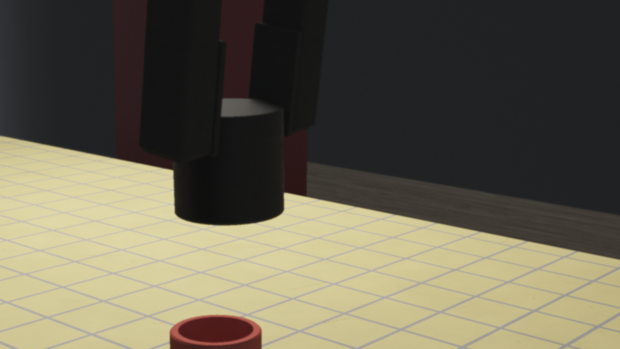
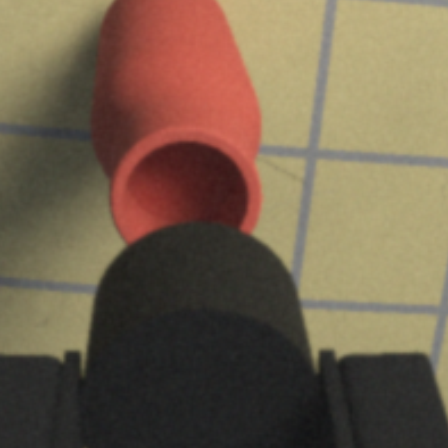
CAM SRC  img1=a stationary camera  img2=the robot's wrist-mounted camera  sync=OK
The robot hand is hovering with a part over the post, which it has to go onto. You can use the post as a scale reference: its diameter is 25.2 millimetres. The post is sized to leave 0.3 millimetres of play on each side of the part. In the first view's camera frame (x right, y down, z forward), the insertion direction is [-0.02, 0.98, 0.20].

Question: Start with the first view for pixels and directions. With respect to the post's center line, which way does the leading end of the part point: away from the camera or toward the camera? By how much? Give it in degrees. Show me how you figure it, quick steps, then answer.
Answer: Leading end at (229, 211)
20 mm back along its center line: (227, 136)
If it were straight, that would be at (229, 136)
The difference has a component of 0.3 px toward the camera
At about 0.62 px/mm, that's 0.3 / 0.62 = 0.5 mm
Its back end leans asin(0.5 / 20) = 1° that way, so its leading end points away from the camera
=> 1 degree away
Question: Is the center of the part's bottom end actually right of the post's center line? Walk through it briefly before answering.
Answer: Leading end at (229, 211), post at (215, 329)
Gap along the axis ≈ 33.9 mm
Pushed straight on, it lands at (229, 333)
Its miss has a component of 13.7 px right
Scale that way ≈ 3.69 px/mm
Offset = 13.7 / 3.69 = 3.7 mm
=> yes
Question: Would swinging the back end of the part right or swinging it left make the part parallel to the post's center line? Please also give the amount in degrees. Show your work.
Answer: Leading end at (229, 211)
20 mm back along its center line: (227, 136)
If it were straight, that would be at (229, 136)
The difference has a component of 1.7 px left
At about 3.86 px/mm, that's 1.7 / 3.86 = 0.4 mm
Its back end leans asin(0.4 / 20) = 1° that way, so its leading end points right
=> 1 degree right
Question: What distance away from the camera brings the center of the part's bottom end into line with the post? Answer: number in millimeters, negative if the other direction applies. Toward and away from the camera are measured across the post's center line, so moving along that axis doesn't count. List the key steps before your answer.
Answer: The first view: leading end at (229, 211), post at (215, 329)
The second view: leading end at (196, 317), post at (186, 200)
Let g be the gap along the axis, d the offset away from the first view's camera, and s the offset to the right in the first view
s ≈ 3.7 mm
In the first view it looks 30.8 mm out along the axis: 0.94 g + 0.34 d = 30.8
In the second view it looks -0.7 mm across the axis (right is positive): 0.85 d + 0.53 s = -0.7
Solving: g = 33.9 mm, d = -3.1 mm
=> 3.1
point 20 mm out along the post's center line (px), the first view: (215, 258)
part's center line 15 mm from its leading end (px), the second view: (198, 367)
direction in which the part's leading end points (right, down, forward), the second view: [0.00, -0.20, 0.98]
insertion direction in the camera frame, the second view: [-0.04, -0.20, 0.98]
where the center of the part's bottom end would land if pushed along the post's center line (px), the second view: (185, 228)
